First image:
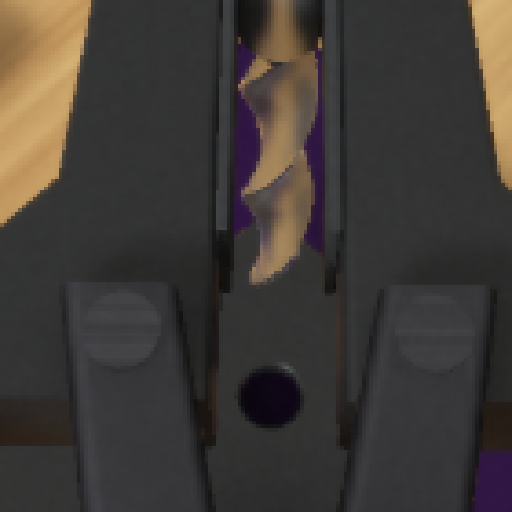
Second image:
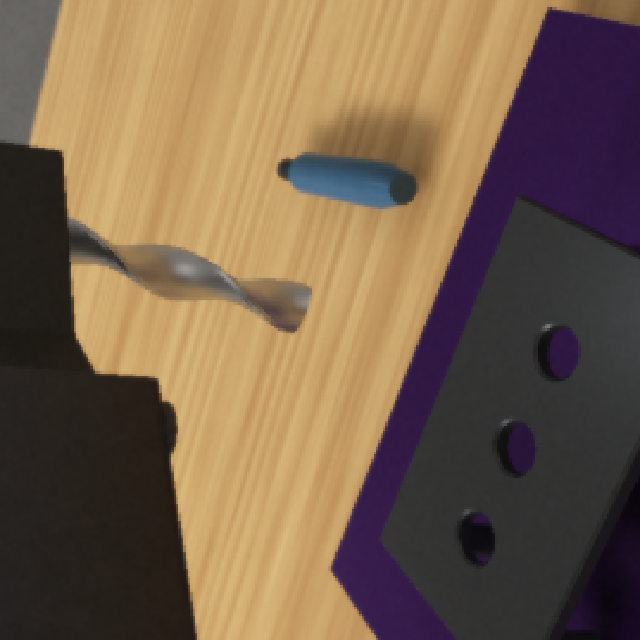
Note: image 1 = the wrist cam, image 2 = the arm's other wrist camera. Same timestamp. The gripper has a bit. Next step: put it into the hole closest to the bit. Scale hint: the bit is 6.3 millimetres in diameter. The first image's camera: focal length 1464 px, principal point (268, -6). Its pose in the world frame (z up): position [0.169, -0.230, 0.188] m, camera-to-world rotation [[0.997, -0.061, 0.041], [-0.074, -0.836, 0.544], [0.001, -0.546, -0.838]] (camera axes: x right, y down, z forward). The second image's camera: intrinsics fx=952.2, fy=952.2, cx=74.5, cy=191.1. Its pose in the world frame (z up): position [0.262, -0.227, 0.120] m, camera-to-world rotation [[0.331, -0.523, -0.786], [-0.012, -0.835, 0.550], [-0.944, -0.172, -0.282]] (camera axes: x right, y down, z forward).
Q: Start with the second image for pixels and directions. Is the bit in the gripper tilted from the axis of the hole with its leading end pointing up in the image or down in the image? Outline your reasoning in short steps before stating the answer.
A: Leading end at (300, 310)
20 mm back along its center line: (149, 266)
If it were straight, that would be at (148, 286)
The difference has a component of 19.4 px up in the image
At about 8.69 px/mm, that's 19.4 / 8.69 = 2.2 mm
Its back end leans asin(2.2 / 20) = 6° that way, so its leading end points down in the image
Answer: down
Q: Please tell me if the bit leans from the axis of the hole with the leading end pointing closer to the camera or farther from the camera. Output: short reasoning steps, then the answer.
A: Leading end at (300, 310)
20 mm back along its center line: (149, 266)
If it were straight, that would be at (148, 286)
The difference has a component of 2.9 px farther from the camera
At about 3.21 px/mm, that's 2.9 / 3.21 = 0.9 mm
Its back end leans asin(0.9 / 20) = 3° that way, so its leading end points closer to the camera
Answer: closer
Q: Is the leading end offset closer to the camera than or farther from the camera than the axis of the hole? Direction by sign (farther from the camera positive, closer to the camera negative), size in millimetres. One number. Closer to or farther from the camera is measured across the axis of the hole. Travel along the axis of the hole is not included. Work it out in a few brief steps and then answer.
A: The second image: leading end at (300, 310), hole at (555, 351)
The first image: leading end at (275, 262), hole at (271, 394)
Let g be the gap along the axis, d the offset away from the second image's camera, and s the offset downward in the second image
s ≈ -0.3 mm
In the second image it looks 27.6 mm out along the axis: 0.72 g + 0.7 d = 27.6
In the first image it looks 0.3 mm across the axis (right is positive): -0.91 d - 0.43 s = 0.3
Solving: g = 38.5 mm, d = -0.2 mm
Answer: -0.2
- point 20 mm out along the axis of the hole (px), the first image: (271, 333)
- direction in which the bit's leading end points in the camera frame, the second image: [0.93, 0.28, 0.23]
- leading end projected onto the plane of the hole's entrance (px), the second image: (556, 350)
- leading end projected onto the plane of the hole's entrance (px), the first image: (273, 393)
